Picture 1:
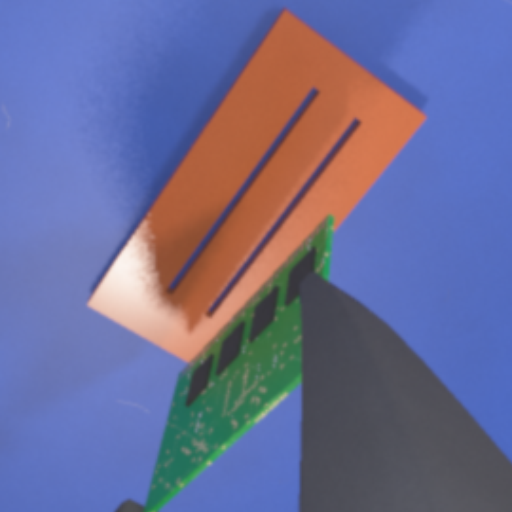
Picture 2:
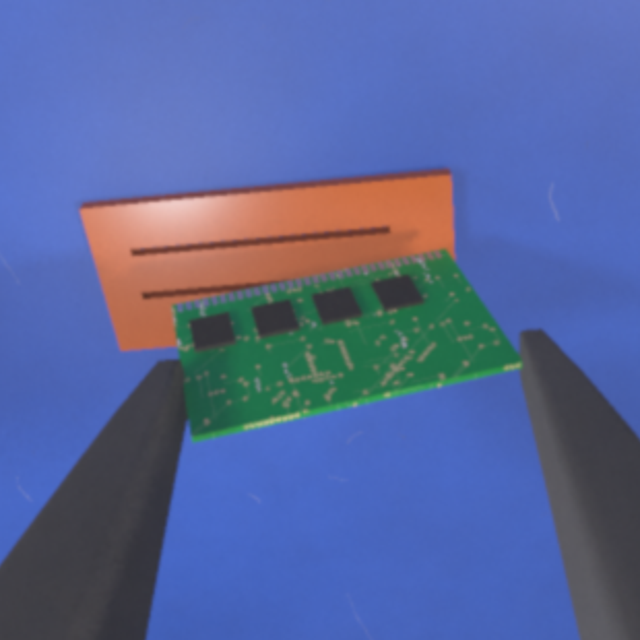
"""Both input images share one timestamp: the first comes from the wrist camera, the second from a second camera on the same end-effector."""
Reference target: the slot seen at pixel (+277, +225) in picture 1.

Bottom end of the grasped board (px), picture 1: (249, 302)
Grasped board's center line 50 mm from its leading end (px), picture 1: (221, 450)
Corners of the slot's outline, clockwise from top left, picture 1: (353, 119), (360, 124), (212, 316), (205, 313)
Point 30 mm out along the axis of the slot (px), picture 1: (284, 276)
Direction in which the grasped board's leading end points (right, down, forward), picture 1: [0.14, -0.71, 0.69]
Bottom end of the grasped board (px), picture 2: (311, 278)
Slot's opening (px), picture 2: (259, 241)
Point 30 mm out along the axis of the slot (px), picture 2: (249, 303)
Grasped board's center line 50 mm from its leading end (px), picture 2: (361, 401)
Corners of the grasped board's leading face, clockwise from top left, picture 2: (176, 303), (440, 248), (440, 254), (177, 309)
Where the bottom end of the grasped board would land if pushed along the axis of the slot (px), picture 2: (314, 236)
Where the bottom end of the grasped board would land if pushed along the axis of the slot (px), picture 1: (247, 265)
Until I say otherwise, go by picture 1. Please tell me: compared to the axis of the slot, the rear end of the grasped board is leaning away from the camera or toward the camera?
Away
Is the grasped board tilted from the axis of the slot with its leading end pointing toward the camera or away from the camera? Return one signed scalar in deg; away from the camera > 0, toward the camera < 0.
-10
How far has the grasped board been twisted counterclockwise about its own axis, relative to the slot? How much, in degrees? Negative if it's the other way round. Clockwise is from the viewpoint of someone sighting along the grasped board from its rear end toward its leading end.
0
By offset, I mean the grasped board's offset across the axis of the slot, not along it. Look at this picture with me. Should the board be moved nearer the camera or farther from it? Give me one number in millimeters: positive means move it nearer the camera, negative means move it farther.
+10.9 mm
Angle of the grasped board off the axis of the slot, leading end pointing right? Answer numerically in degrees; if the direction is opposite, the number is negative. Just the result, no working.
9
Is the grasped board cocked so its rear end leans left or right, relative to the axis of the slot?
Left
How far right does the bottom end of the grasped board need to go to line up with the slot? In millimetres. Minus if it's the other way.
9.0
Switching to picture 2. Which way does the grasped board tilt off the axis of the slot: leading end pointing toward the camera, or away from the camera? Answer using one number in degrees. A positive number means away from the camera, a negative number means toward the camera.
3
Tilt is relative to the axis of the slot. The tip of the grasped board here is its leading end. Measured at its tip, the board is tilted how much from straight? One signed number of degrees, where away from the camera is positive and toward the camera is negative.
+3°
